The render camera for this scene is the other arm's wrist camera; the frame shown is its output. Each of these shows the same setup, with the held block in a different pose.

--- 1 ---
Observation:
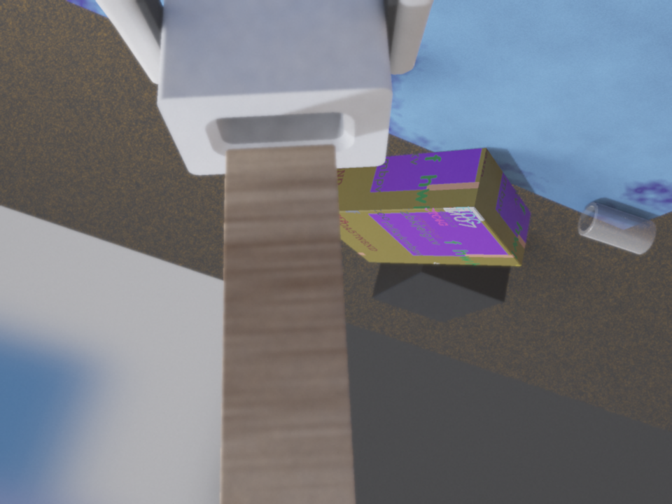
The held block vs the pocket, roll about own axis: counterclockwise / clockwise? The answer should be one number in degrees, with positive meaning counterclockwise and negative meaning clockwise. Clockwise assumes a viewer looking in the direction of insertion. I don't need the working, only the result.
0
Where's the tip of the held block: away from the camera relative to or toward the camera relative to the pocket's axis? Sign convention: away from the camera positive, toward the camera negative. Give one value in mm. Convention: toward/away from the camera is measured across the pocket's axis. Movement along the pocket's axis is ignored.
0.0
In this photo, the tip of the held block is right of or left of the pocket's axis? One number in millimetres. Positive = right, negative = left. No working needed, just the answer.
0.0
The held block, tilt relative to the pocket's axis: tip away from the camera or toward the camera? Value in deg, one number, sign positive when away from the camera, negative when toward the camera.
0
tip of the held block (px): (281, 154)
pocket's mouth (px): (281, 136)
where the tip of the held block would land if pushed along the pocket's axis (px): (281, 136)
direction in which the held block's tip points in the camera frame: [-0.05, -0.93, 0.36]
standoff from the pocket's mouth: 3.3 mm

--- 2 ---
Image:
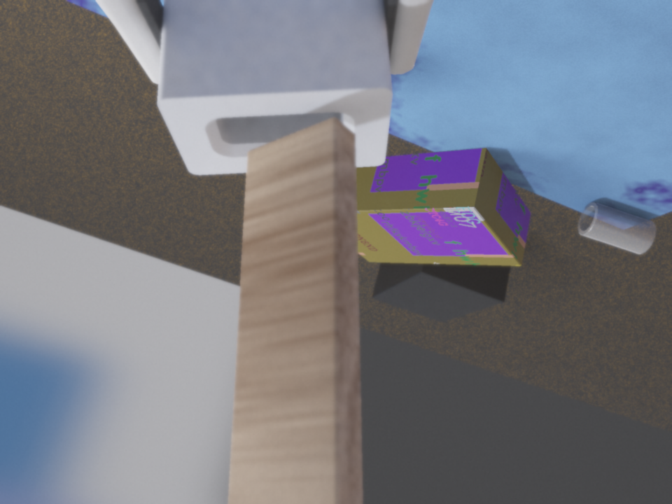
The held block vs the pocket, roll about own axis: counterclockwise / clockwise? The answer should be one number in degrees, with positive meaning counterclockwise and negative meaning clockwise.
33
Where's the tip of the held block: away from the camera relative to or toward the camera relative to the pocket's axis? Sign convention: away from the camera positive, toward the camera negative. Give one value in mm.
-2.8
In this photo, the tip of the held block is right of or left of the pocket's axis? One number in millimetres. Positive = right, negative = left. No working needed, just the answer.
2.9
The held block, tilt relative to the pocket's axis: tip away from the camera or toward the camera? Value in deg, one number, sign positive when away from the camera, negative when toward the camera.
1
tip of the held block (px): (300, 140)
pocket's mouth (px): (281, 136)
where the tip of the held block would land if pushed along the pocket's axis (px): (299, 126)
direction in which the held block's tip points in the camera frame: [-0.01, -0.92, 0.38]
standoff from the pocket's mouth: 2.6 mm

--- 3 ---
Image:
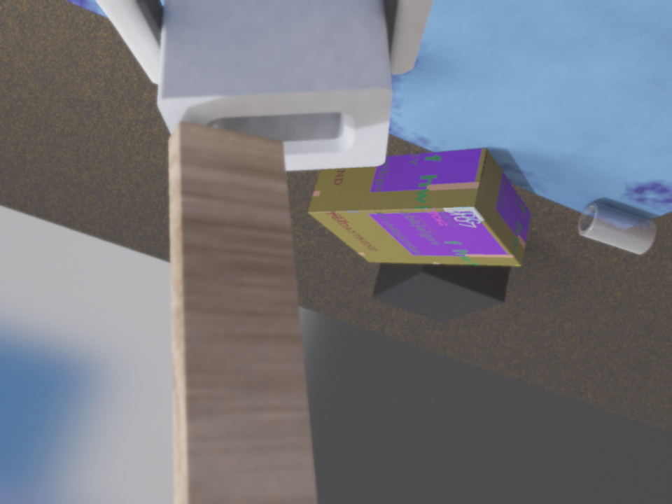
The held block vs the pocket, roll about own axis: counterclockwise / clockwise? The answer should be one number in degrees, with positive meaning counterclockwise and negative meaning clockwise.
-30
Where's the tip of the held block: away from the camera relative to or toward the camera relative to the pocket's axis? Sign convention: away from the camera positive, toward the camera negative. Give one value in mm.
-1.1
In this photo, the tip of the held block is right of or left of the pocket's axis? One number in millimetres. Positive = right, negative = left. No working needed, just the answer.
-8.6
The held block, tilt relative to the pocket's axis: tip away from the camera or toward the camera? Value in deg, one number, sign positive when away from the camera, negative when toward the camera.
1
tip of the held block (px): (227, 138)
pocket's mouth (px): (281, 136)
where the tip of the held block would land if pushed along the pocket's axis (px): (227, 131)
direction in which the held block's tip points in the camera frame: [-0.11, -0.92, 0.38]
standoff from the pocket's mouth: 1.3 mm

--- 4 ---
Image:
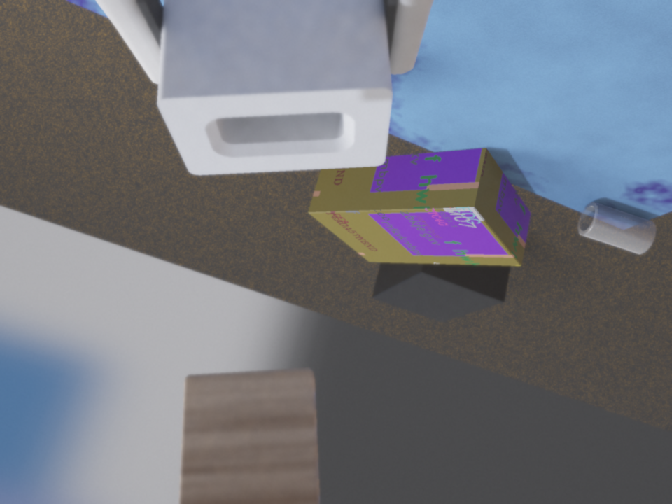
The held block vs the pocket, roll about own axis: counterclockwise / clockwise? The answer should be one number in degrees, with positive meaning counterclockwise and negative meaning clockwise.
0
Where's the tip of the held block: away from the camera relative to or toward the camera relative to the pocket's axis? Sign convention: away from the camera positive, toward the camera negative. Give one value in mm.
-1.0
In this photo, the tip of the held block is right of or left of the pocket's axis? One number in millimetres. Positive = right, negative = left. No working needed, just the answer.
-4.8
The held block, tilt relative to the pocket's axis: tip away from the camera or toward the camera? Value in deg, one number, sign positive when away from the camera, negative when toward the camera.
4
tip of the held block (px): (251, 375)
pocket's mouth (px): (281, 136)
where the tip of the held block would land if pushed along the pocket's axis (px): (251, 132)
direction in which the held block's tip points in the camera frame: [-0.05, -0.91, 0.42]
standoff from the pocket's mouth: 38.6 mm

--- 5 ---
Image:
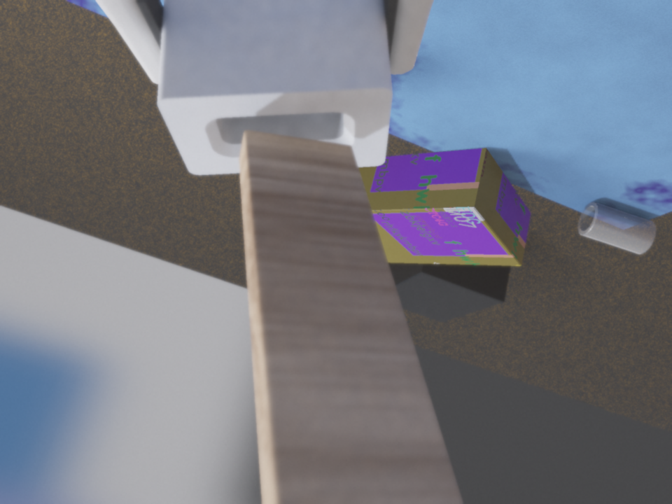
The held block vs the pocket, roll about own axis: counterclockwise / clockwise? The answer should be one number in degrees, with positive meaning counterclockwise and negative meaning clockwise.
-18
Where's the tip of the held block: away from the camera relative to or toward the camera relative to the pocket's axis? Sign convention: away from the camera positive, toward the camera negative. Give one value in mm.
-1.4
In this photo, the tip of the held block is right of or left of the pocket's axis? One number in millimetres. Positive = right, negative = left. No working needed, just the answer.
2.2
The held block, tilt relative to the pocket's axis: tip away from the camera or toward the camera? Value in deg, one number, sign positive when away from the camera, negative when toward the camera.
27
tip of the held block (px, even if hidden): (295, 151)
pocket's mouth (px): (281, 136)
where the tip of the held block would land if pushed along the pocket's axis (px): (294, 131)
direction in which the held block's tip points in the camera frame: [-0.15, -0.66, 0.74]
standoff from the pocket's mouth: 3.7 mm

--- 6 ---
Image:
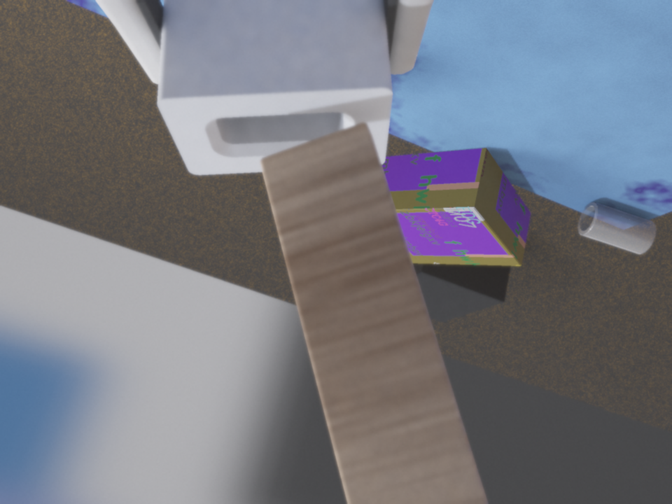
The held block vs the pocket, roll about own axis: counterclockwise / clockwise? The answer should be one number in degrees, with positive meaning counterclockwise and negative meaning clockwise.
13
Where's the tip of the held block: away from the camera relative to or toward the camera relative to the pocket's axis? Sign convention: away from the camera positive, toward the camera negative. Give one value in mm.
-4.2
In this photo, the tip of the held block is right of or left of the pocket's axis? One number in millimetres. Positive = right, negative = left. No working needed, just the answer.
5.3
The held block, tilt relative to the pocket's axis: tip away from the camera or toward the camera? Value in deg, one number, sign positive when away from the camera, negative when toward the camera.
-5
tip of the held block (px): (316, 145)
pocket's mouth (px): (281, 136)
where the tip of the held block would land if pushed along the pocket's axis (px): (314, 120)
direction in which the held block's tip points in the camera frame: [-0.26, -0.93, 0.27]
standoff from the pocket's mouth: 4.5 mm

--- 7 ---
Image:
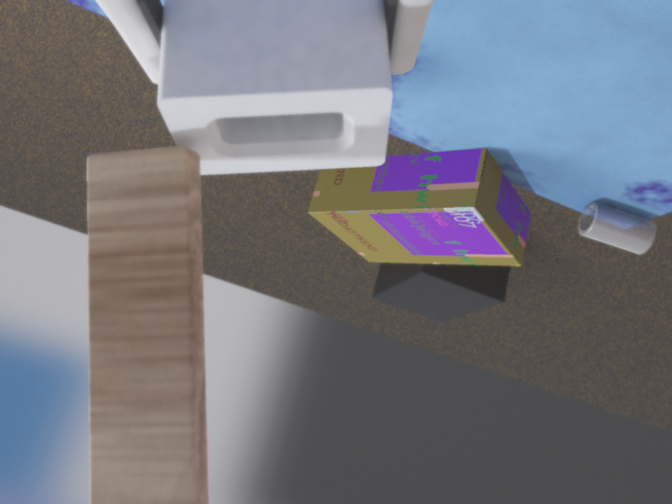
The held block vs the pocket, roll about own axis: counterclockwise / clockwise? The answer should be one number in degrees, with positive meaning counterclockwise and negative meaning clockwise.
11
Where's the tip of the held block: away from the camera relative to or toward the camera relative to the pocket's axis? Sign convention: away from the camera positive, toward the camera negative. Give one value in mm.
5.6
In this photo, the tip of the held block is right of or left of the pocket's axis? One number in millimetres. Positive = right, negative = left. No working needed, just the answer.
-21.7
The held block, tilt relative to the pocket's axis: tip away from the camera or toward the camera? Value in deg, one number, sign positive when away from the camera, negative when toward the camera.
-16
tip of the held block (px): (144, 153)
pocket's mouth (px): (281, 136)
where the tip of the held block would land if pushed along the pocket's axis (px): (144, 146)
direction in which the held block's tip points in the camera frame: [-0.04, -1.00, 0.09]
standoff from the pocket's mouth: 1.3 mm

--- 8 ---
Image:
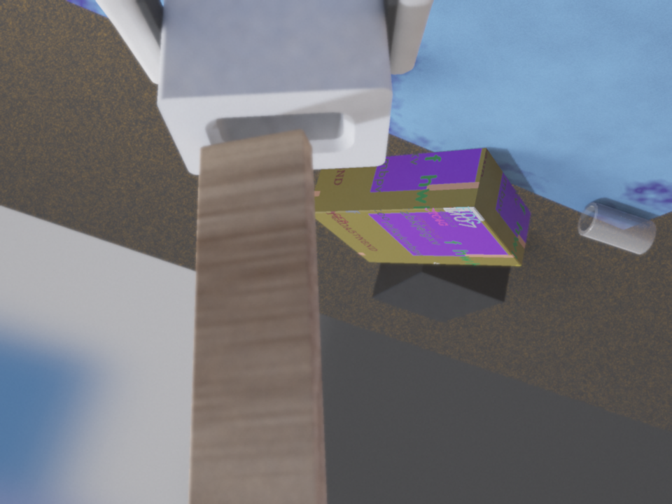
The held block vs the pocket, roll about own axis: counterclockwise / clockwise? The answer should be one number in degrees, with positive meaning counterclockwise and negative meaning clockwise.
13
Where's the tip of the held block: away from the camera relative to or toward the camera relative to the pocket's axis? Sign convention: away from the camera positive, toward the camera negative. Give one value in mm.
0.0
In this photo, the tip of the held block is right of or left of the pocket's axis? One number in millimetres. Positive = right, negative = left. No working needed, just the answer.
-4.0
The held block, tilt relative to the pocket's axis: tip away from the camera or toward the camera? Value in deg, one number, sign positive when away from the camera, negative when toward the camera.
0
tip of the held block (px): (256, 145)
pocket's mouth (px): (281, 136)
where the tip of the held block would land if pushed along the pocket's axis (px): (256, 135)
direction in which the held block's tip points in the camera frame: [-0.05, -0.93, 0.36]
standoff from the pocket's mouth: 1.7 mm
